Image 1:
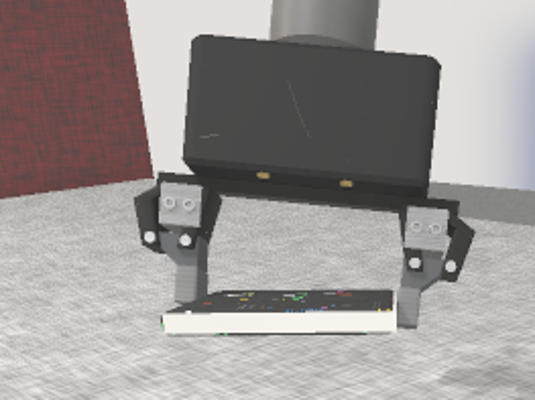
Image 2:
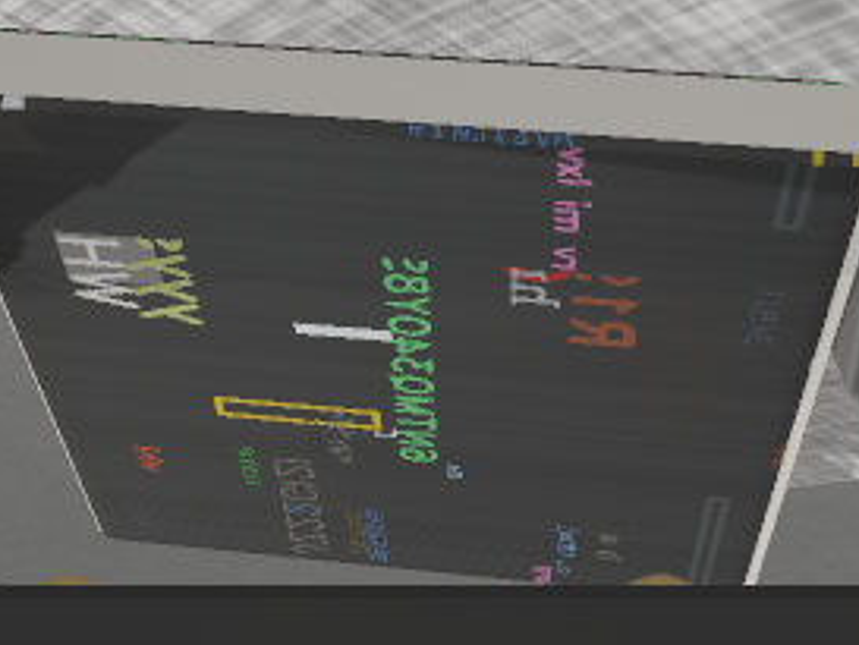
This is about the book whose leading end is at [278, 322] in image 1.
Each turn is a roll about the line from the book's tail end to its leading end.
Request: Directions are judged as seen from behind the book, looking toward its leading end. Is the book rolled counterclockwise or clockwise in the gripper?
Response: Clockwise

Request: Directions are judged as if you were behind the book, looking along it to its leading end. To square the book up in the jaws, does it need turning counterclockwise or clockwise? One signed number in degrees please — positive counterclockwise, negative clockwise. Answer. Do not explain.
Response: +6
